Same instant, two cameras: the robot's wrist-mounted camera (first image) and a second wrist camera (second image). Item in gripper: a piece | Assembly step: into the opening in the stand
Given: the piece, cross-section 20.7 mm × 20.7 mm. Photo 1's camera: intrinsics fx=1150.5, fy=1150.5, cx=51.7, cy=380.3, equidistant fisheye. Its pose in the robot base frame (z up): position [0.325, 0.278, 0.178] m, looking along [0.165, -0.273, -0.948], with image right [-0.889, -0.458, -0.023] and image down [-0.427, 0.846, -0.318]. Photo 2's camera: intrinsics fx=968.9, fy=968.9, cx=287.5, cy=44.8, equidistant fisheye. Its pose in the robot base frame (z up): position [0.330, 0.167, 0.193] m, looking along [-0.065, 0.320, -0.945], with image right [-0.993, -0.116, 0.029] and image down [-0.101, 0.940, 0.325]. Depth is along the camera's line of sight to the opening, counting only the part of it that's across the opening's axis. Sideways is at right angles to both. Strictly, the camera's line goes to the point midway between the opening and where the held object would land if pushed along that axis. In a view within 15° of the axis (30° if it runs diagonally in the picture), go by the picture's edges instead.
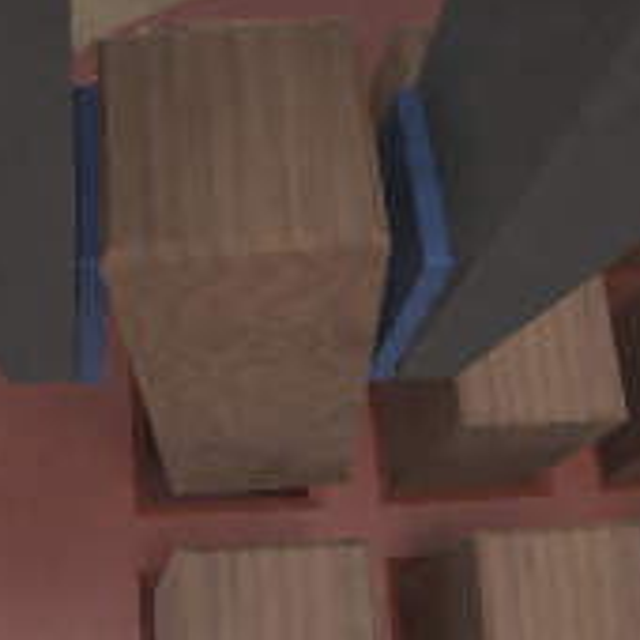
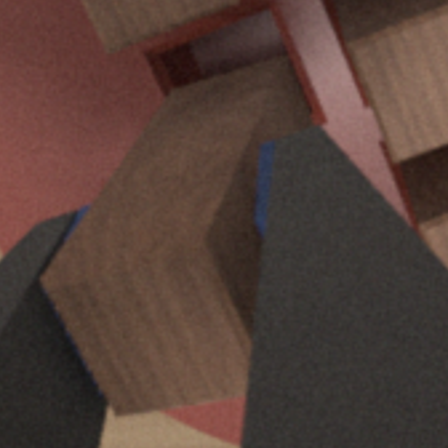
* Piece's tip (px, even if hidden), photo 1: (256, 409)
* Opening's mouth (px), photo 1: (227, 418)
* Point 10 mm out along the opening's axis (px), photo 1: (236, 395)
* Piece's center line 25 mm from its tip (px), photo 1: (250, 324)
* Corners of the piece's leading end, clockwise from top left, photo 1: (176, 344), (326, 333), (339, 478), (182, 488)
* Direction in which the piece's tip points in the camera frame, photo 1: [0.19, 0.37, 0.91]
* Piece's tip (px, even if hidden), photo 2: (252, 126)
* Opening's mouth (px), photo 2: (236, 87)
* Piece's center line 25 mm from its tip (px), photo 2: (220, 195)
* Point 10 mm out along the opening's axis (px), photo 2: (235, 109)
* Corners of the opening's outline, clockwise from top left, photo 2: (157, 57), (269, 12), (314, 117), (206, 158)
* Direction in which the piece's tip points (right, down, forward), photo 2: [0.15, -0.32, 0.93]
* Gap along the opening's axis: 12.8 mm
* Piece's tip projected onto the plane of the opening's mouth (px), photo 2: (252, 97)
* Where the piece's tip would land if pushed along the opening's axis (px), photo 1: (242, 438)
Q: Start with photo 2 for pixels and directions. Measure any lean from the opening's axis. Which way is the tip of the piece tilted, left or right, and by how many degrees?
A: Right, 10 degrees
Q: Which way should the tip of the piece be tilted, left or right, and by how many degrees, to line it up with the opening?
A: Left, 10 degrees
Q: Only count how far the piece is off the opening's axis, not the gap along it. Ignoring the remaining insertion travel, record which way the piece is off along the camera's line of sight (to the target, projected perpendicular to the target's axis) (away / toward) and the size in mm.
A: Away, 1.7 mm
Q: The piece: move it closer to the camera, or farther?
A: Closer
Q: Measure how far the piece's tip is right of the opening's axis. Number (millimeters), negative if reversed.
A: 2.9
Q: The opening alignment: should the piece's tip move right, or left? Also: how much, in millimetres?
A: 2.9 mm left
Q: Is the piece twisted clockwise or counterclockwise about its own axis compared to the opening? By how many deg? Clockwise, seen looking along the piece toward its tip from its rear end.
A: 1 deg clockwise
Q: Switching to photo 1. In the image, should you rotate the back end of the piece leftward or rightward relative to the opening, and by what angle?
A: Rightward, 10°
